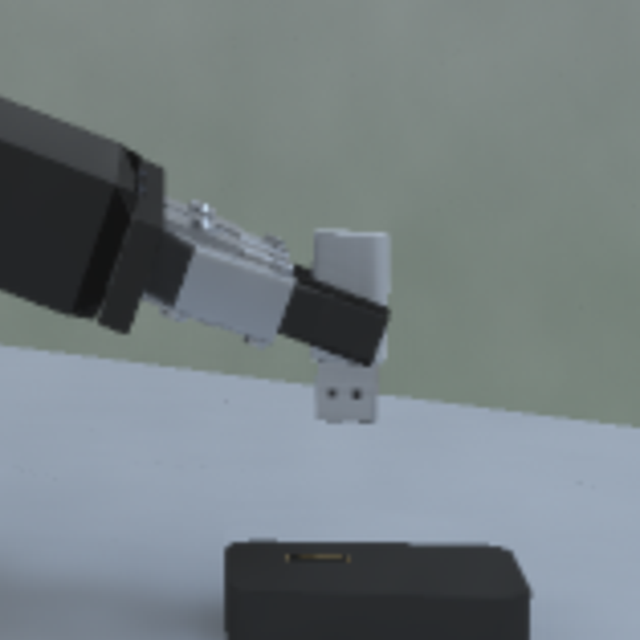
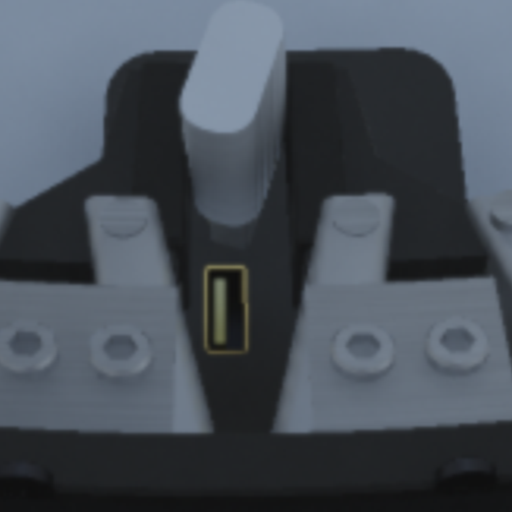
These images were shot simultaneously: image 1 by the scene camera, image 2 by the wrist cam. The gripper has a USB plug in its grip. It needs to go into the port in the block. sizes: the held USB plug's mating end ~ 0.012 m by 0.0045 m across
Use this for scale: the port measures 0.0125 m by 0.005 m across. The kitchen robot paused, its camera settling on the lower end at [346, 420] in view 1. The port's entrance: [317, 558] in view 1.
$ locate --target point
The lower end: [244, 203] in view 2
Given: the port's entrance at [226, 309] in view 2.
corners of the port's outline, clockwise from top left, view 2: [207, 268], [243, 267], [245, 350], [208, 351]
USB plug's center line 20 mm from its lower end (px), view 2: [238, 137]

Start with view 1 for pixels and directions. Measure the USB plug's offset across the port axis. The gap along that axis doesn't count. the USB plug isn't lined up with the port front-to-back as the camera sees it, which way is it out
forward, toward the camera

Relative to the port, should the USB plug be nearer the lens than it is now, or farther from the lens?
Farther
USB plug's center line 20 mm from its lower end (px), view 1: [349, 321]

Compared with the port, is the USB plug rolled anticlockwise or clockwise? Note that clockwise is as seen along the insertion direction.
clockwise

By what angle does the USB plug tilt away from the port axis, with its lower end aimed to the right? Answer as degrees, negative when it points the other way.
0
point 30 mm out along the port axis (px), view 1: [320, 412]
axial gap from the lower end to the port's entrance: 28.9 mm
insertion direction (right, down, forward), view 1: [-0.03, 0.94, 0.35]
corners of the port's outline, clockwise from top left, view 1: [286, 555], [346, 556], [347, 560], [287, 559]

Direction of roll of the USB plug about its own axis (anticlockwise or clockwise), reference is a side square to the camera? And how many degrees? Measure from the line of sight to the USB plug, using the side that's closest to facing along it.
Hard to tell from this view: somewhere between 37 deg clockwise and 4 deg clockwise. I'd look again from closer, or from another side.

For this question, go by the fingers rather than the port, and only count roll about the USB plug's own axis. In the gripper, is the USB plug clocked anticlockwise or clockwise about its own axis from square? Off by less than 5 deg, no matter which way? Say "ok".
clockwise

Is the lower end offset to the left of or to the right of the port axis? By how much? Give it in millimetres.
5.4 mm right
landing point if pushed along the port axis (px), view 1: [343, 560]
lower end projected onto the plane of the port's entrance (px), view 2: [244, 274]

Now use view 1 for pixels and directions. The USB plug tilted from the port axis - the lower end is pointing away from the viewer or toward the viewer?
toward

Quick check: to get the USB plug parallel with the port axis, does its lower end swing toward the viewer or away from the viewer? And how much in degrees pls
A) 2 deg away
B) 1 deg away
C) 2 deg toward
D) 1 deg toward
A
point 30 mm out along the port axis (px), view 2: [222, 239]

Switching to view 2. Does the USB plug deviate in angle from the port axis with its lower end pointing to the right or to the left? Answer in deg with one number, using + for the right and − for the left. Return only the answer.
2

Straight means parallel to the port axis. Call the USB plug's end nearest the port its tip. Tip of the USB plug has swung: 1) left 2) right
2
